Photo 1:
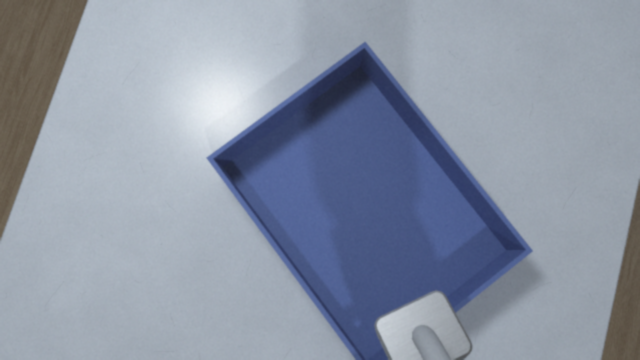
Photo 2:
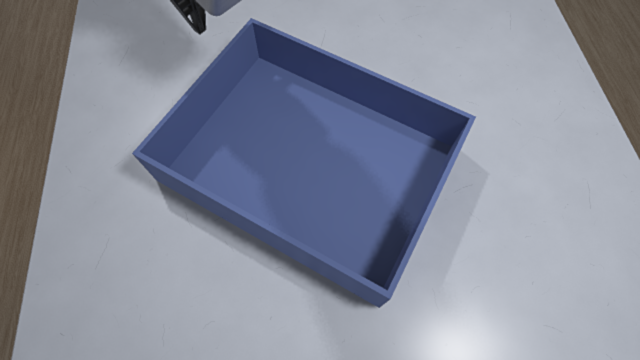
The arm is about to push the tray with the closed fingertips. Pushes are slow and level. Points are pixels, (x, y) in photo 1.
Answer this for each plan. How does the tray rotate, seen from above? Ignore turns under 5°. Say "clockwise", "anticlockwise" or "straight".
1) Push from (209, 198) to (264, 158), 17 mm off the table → clockwise
